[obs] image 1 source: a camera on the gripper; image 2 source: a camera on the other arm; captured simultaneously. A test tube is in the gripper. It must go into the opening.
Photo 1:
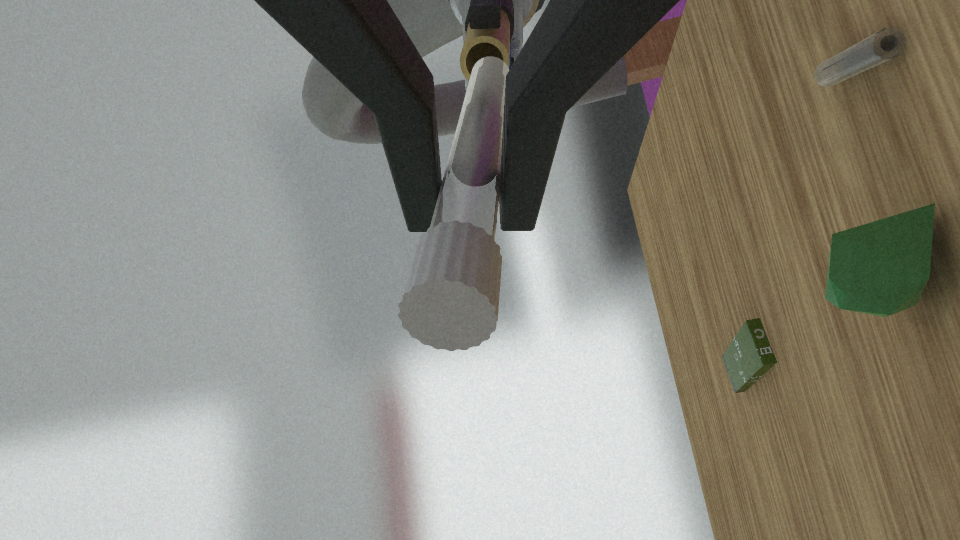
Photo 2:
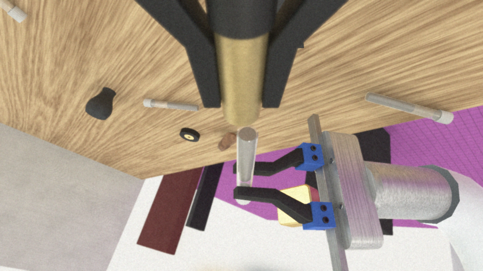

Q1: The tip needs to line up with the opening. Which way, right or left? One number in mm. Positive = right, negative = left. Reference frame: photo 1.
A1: -2.3
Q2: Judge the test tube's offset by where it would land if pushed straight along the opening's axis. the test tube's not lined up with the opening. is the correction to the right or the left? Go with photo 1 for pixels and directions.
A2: to the left
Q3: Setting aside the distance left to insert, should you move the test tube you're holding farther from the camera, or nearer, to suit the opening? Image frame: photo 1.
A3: Farther
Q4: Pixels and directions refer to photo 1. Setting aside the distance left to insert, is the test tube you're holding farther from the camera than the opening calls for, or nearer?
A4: Nearer
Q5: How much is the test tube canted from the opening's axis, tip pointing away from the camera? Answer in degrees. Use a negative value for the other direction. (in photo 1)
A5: -1
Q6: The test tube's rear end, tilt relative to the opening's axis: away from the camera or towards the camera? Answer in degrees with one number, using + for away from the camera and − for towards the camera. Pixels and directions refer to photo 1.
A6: 1
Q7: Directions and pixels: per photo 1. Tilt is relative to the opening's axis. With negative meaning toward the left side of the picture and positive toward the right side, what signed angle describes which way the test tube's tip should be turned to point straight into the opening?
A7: -2°
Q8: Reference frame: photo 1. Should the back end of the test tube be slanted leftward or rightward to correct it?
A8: It should be slanted rightward.
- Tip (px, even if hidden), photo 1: (490, 75)
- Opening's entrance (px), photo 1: (484, 62)
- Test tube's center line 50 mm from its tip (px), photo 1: (475, 160)
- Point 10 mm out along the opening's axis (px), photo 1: (483, 72)
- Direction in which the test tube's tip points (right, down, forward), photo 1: [0.08, -0.64, 0.77]
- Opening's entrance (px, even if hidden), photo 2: (241, 110)
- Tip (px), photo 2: (247, 132)
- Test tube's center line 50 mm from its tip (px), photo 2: (244, 174)
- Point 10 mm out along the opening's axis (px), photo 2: (241, 124)
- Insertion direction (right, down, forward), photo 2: [0.00, -0.51, -0.86]
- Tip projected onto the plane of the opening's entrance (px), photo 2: (248, 105)
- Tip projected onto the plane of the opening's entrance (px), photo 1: (493, 52)
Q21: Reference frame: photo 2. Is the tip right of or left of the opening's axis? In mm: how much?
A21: Right, 3.0 mm
